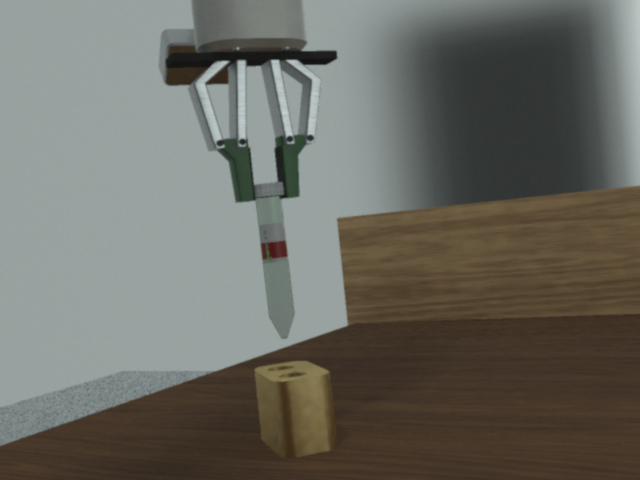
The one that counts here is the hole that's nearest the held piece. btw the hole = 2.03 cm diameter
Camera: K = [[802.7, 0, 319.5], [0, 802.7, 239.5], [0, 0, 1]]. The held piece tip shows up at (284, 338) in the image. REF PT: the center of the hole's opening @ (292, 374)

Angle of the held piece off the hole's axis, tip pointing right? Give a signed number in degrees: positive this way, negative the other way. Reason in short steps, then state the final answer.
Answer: Tip at (284, 338)
50 mm back along its center line: (275, 264)
If it were straight, that would be at (276, 264)
The difference has a component of 1.0 px left
At about 1.48 px/mm, that's 1.0 / 1.48 = 0.7 mm
Its rear end leans asin(0.7 / 50) = 1° that way, so its tip points right
So: 1
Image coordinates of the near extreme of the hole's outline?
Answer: (292, 376)
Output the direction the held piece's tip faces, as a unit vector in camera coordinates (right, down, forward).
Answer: [0.11, 0.99, 0.02]
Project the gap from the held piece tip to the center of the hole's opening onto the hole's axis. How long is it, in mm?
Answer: 25.7 mm
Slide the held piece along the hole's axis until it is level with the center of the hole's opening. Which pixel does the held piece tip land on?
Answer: (288, 375)
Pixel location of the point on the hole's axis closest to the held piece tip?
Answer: (288, 336)
